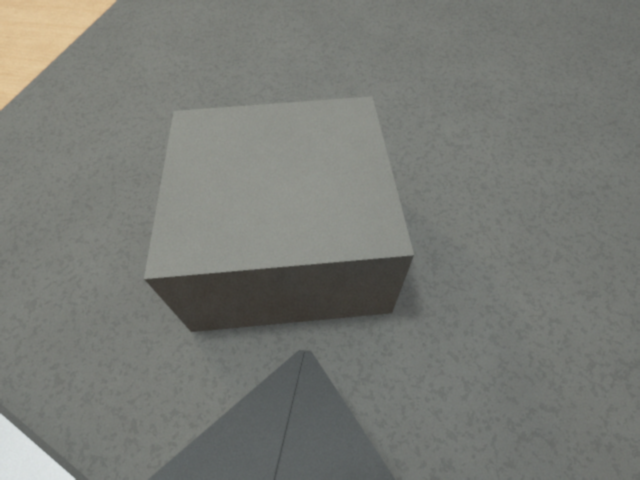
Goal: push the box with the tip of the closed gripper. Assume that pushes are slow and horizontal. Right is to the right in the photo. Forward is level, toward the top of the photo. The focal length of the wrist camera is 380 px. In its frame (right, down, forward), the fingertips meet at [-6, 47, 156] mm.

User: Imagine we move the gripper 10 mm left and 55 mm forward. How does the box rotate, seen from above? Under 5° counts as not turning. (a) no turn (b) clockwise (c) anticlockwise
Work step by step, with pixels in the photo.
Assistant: The push goes from [304, 354] to [287, 242].
In the photo, it goes mostly up.
The center of mass is at [283, 212]. Projected to the push's height, it's at [279, 187].
The push's line passes through the center of mass.
Pushing up, through the center of mass, slides it with almost no turn.
Answer: a

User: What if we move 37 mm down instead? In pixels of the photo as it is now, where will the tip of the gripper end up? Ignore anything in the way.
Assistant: [308, 376]

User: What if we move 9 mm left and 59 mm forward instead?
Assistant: [289, 234]

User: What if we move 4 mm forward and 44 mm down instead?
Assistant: [309, 371]

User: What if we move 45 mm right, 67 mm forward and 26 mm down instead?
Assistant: [389, 248]

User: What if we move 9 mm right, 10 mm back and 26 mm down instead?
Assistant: [327, 393]
